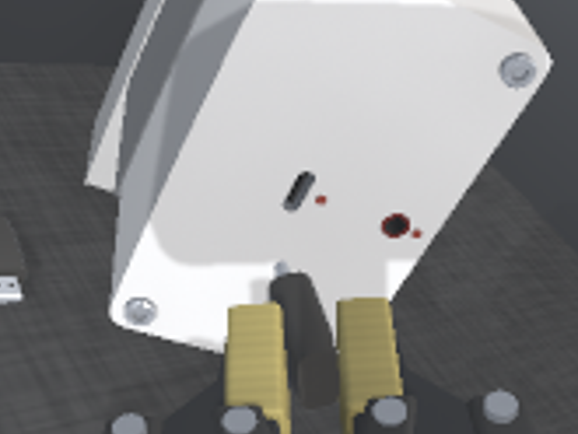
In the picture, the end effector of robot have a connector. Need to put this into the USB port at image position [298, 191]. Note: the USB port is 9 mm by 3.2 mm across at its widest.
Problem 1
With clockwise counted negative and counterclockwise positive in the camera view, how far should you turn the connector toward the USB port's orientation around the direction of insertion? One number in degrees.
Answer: -28°
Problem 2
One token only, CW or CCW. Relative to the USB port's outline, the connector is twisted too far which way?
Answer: CCW
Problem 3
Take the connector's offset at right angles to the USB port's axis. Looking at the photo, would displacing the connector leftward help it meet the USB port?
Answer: No
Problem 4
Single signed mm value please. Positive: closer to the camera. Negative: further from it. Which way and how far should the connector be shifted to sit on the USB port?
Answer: 12.0
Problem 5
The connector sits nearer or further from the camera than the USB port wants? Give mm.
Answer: Further, 12.0 mm.
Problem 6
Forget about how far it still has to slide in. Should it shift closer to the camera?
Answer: Yes
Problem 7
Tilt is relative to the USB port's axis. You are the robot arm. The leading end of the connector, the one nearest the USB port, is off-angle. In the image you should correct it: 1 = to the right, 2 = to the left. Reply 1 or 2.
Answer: 1
